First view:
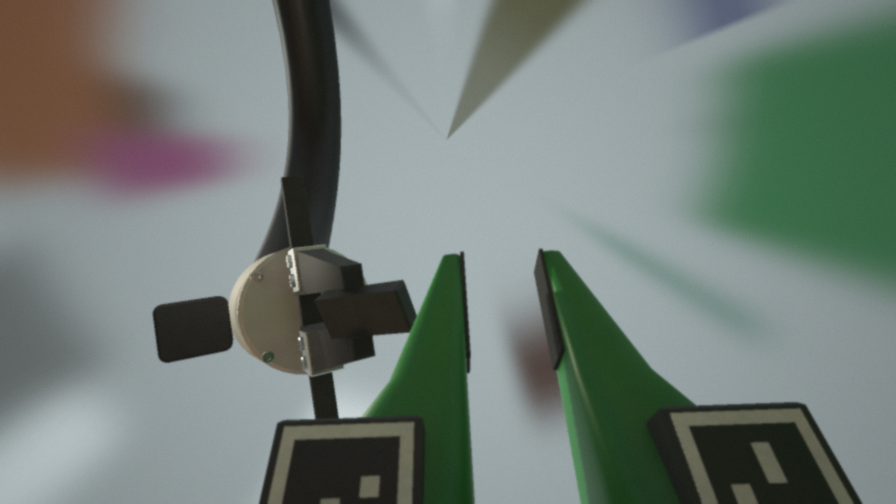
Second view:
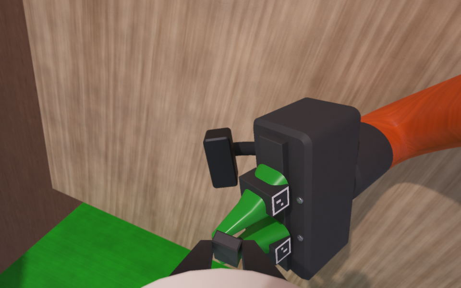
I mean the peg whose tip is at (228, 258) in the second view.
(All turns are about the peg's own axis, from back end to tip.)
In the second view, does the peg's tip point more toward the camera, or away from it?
Away
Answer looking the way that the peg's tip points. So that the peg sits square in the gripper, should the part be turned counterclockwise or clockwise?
Counterclockwise
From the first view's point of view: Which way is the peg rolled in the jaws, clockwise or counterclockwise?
Counterclockwise
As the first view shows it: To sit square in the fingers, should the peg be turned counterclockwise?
No
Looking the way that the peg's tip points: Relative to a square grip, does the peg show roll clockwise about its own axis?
Yes
